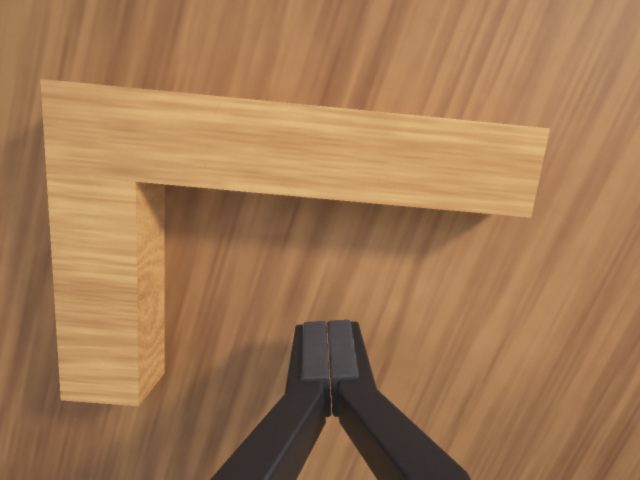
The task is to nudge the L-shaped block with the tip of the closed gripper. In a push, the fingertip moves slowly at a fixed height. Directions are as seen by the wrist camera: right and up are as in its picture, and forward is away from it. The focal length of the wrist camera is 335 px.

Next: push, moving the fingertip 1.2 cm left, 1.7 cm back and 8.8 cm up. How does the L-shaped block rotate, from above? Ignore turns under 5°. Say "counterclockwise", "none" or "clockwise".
counterclockwise
